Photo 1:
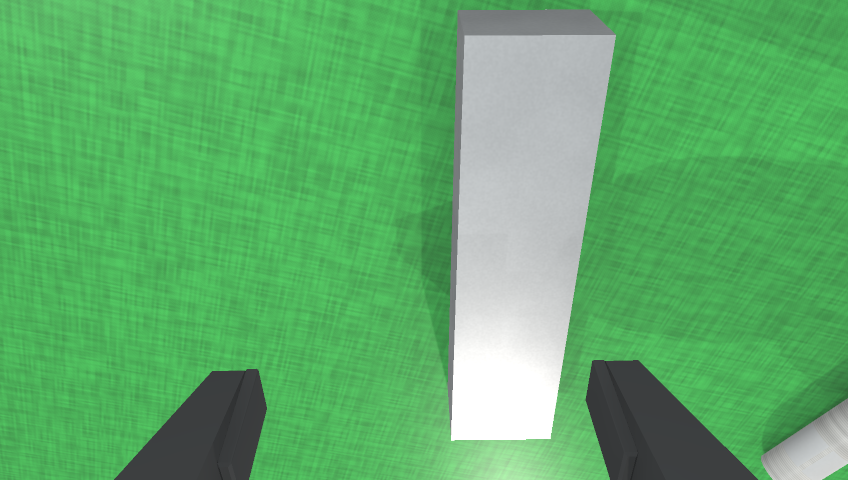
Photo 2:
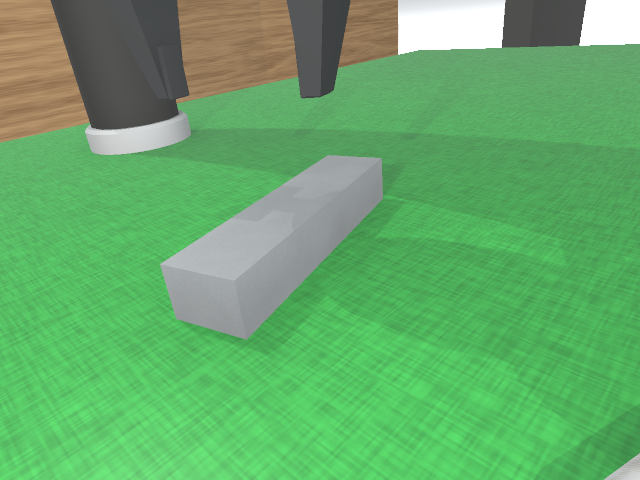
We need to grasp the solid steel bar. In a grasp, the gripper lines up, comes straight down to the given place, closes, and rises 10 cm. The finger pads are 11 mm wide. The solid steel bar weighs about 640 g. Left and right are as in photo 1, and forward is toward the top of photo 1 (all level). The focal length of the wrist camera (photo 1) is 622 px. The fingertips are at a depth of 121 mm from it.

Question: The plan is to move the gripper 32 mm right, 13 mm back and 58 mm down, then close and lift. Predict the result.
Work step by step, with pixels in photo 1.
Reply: Open fingertips: (424, 267) and (645, 261)
Their height above the table: 4 mm
Way in: clear.
The fingers overlap it by 18 mm from their tips.
Width at the pads: 30 mm
Once gripped, the pads press on it head-on.
Weight: about 640 g
Center of mass: (510, 255), 8 mm horizontally from the middle of where it's gripped
The pads can hold that.
Answer: It's held firmly, and lifts cleanly.

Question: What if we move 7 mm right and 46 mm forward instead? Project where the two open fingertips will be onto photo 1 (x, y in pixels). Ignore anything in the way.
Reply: (269, 175) and (677, 165)

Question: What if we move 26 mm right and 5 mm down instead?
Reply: (399, 367) and (712, 359)
